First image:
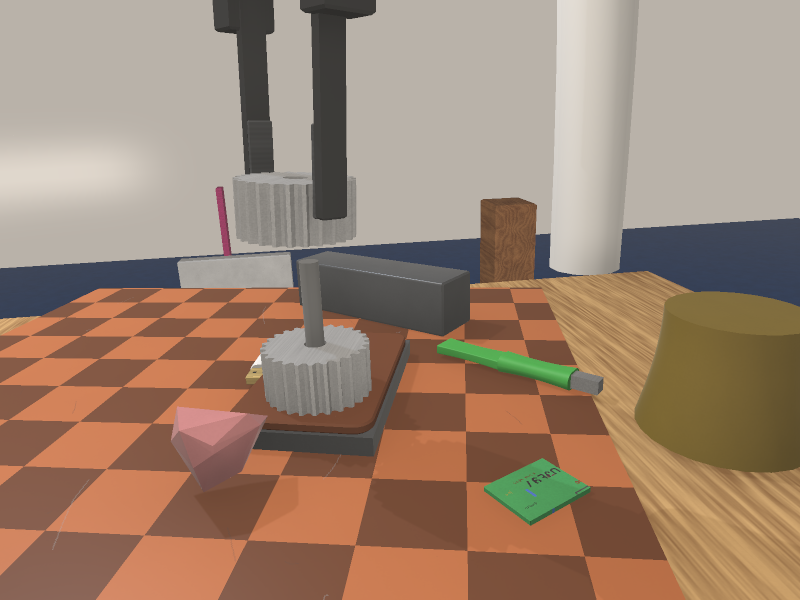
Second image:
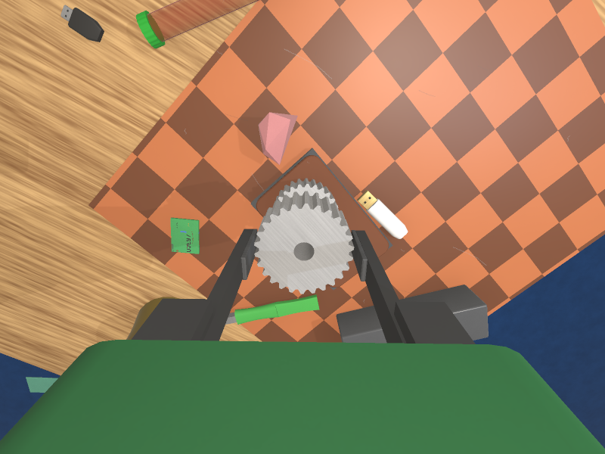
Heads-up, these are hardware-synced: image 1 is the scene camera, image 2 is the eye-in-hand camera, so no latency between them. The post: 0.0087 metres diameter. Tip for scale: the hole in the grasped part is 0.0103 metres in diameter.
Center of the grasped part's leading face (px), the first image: (297, 234)
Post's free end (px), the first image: (308, 261)
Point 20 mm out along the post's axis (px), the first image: (304, 216)
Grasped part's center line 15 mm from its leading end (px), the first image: (296, 199)
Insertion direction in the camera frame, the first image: [0.03, 0.95, 0.30]
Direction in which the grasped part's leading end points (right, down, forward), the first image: [-0.02, 0.95, 0.31]
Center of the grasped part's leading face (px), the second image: (304, 233)
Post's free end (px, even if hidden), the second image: (308, 235)
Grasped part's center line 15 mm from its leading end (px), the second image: (304, 244)
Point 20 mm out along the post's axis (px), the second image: (310, 247)
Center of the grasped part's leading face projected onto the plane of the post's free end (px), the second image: (303, 226)
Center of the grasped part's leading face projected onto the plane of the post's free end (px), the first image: (299, 264)
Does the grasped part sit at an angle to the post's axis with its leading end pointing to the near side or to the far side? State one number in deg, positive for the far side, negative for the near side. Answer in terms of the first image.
0.8
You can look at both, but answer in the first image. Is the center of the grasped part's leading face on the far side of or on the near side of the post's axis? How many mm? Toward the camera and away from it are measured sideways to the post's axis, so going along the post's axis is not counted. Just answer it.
5.7 mm to the near side
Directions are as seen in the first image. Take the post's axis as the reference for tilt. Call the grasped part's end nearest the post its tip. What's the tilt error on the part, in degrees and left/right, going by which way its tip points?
2.9° left
